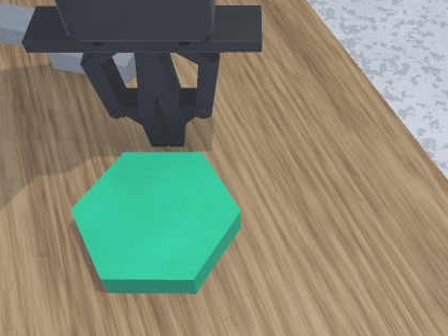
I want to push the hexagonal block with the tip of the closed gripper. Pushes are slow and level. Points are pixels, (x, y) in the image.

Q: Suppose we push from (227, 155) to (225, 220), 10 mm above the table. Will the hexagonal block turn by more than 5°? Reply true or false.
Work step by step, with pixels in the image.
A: In the image, it goes mostly down.
The center of mass is at (158, 219).
The push's line passes right of the center of mass.
Pushing down, right of the center of mass, turns it clockwise.
Answer: true
